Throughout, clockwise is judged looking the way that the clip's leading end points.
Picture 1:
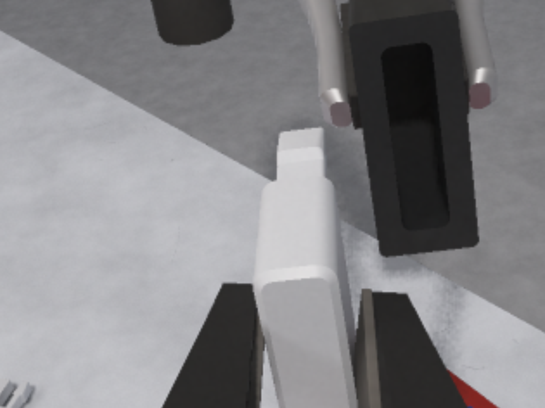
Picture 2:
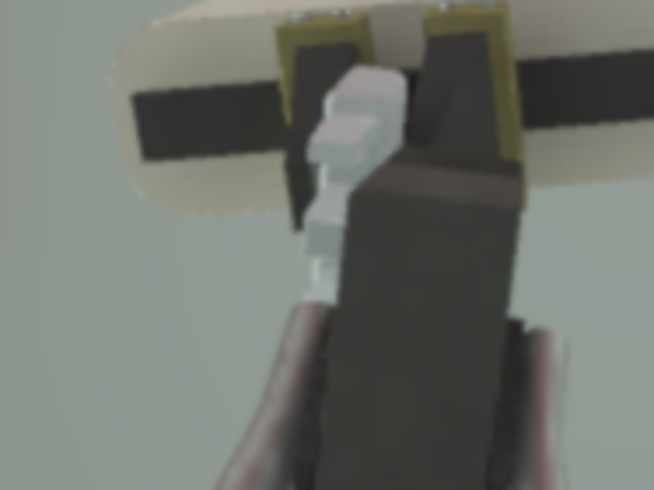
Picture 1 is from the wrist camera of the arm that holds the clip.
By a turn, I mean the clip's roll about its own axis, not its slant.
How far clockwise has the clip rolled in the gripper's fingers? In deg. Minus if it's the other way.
-12
